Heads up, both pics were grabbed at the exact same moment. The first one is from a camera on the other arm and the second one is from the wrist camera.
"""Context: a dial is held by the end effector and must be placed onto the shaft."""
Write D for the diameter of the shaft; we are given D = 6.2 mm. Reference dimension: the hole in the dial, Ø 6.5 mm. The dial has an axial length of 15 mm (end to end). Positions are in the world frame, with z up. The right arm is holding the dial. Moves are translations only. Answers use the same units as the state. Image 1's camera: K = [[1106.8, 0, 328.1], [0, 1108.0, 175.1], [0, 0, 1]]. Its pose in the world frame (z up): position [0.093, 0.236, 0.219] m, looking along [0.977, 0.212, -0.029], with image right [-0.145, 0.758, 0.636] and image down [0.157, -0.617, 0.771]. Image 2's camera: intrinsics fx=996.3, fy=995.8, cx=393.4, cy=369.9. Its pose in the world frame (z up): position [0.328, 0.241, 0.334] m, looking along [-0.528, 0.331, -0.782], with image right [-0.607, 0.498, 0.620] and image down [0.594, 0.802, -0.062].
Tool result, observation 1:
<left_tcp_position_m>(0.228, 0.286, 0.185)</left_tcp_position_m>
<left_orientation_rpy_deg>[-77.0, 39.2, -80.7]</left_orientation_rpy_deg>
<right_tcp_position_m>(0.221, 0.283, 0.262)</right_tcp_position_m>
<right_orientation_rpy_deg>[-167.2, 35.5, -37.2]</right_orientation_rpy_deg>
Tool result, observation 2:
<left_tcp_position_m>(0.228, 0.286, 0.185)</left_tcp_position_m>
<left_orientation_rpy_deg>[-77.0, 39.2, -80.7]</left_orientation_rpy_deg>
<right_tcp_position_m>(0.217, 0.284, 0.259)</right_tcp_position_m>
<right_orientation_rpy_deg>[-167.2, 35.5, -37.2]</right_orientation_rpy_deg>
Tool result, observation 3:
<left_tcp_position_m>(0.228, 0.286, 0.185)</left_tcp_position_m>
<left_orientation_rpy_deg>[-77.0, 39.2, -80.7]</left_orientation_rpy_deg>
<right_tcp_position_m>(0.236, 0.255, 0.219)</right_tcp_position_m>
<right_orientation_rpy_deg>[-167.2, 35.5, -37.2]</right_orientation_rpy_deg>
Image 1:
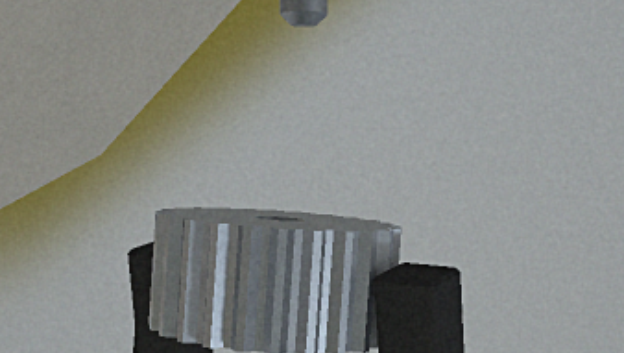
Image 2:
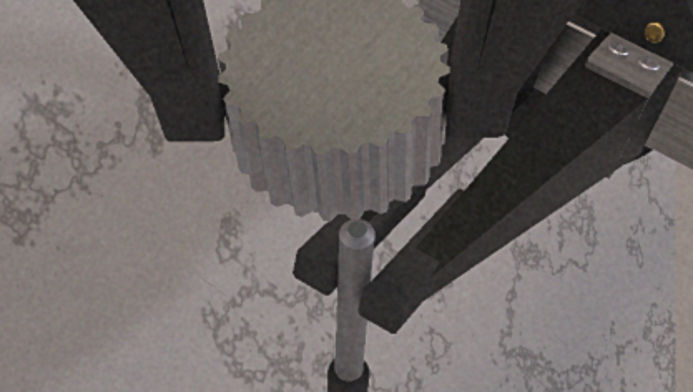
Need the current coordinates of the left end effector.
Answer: (0.228, 0.286, 0.185)

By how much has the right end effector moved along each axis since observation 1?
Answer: (0.015, -0.028, -0.043)
